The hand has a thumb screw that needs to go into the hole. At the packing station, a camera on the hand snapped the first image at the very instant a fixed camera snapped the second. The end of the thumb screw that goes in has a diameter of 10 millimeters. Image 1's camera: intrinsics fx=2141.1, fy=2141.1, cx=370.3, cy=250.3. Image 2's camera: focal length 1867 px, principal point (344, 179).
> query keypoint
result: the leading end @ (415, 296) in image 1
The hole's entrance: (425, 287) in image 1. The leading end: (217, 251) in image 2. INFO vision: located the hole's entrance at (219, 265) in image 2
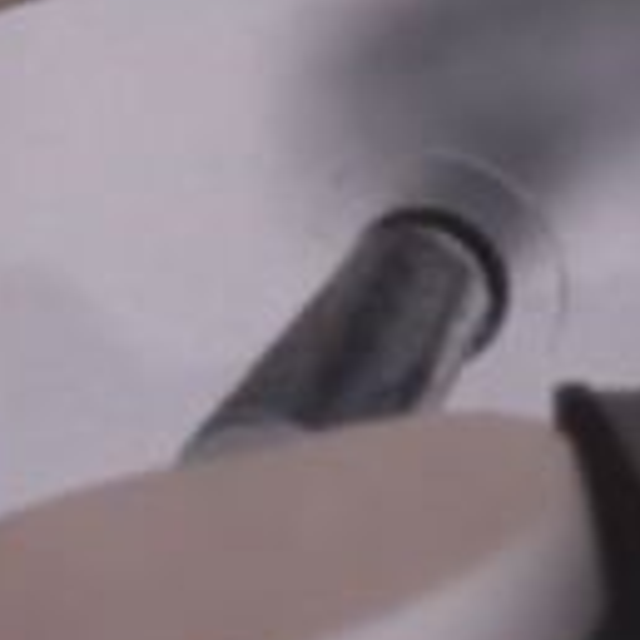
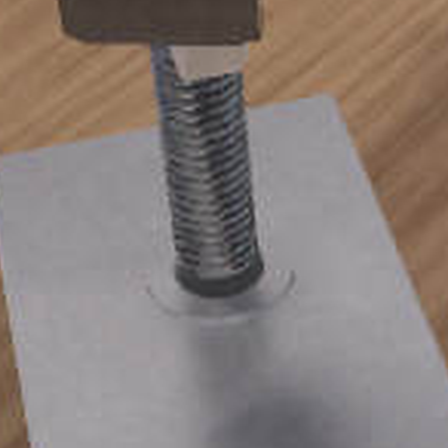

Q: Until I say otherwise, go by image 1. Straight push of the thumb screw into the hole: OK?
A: Yes. It's lined up and straight, so push it straight in.
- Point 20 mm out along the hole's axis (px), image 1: (345, 395)
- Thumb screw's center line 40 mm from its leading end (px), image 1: (219, 565)
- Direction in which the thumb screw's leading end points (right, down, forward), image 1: [0.24, -0.29, 0.93]
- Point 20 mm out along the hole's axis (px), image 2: (204, 133)
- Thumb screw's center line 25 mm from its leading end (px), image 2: (197, 81)
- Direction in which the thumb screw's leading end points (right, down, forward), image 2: [0.04, 0.77, 0.64]
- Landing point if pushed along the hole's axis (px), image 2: (218, 266)
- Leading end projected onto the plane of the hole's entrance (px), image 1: (423, 285)
